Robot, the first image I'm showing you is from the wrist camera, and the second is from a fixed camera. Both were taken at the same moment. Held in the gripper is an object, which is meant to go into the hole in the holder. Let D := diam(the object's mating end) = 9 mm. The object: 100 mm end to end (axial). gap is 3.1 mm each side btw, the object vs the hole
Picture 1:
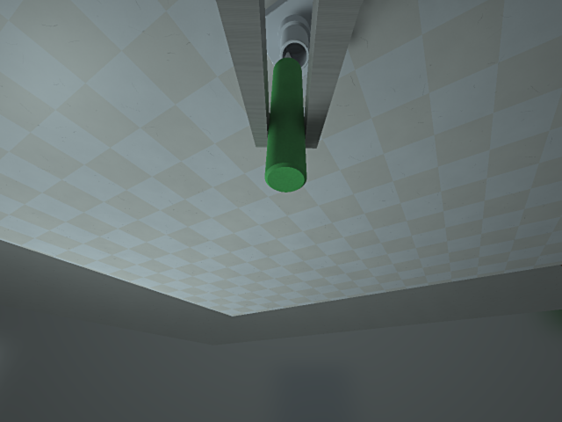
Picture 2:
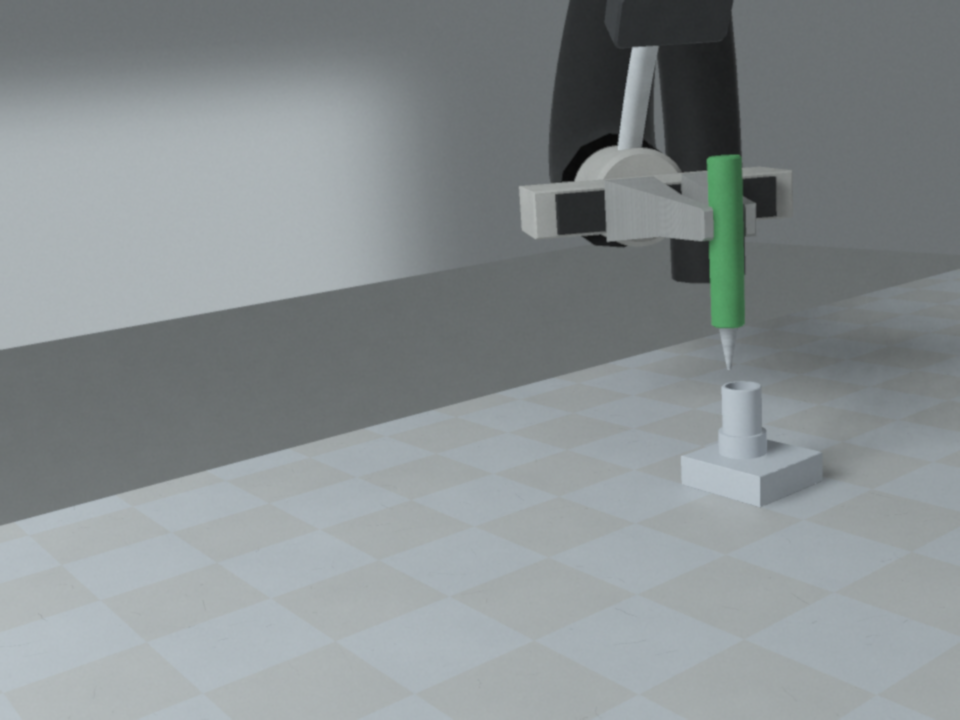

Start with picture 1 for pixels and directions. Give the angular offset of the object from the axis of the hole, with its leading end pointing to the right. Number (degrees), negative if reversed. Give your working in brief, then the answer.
Leading end at (287, 53)
50 mm back along its center line: (287, 102)
If it were straight, that would be at (287, 102)
The difference has a component of 0.0 px to the left
At about 2.09 px/mm, that's 0.0 / 2.09 = 0.0 mm
Its tail end leans asin(0.0 / 50) = 0° that way
Answer: 0

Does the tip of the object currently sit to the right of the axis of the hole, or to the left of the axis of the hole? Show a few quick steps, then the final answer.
Leading end at (287, 53), hole at (294, 56)
Gap along the axis ≈ 7.5 mm
Pushed straight in, it lands at (288, 48)
Its miss has a component of 6.7 px to the left
Scale that way ≈ 1.63 px/mm
Offset = 6.7 / 1.63 = 4.1 mm
Answer: Left

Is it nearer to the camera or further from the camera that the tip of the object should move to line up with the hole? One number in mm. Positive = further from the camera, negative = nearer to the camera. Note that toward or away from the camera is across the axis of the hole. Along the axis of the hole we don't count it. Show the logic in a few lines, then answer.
Picture 1: leading end at (287, 53), hole at (294, 56)
Picture 2: leading end at (729, 369), hole at (741, 385)
Let g be the gap along the axis, d the offset away from picture 1's camera, and s the offset to the right in picture 1
s ≈ -4.1 mm
In picture 1 it looks -1.4 mm out along the axis: 0.39 g + 0.92 d + 0.03 s = -1.4
In picture 2 it looks 7.9 mm out along the axis: 0.97 g - 0.24 d + 0.09 s = 7.9
Solving: g = 7.4 mm, d = -4.5 mm
Answer: +4.5
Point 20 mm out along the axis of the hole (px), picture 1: (294, 72)
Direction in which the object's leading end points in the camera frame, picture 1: [0.00, -0.82, 0.57]
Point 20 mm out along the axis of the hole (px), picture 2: (740, 344)
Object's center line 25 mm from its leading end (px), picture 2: (728, 317)
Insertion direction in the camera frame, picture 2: [0.07, 0.97, 0.22]
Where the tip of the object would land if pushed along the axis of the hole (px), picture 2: (729, 384)
